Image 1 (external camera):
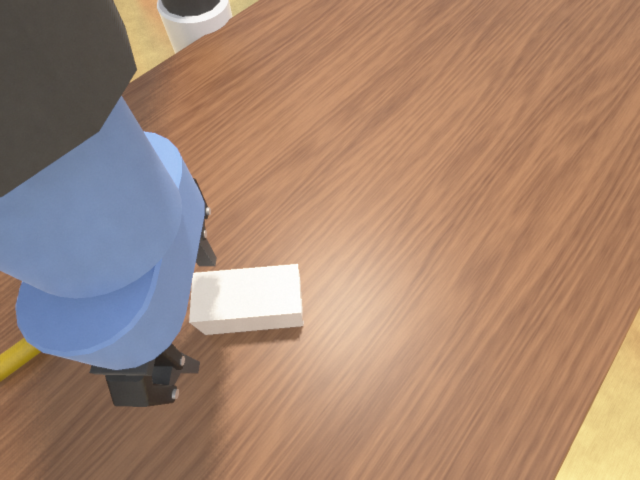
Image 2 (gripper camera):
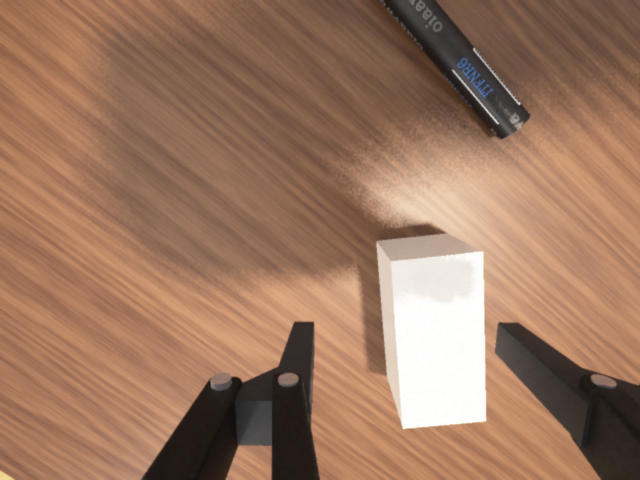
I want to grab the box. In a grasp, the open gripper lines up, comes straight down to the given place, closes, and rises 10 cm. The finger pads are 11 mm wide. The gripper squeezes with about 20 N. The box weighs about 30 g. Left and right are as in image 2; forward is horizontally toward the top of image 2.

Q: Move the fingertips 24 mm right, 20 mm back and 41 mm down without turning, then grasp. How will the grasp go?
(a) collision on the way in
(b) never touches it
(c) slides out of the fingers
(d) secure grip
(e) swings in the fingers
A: d
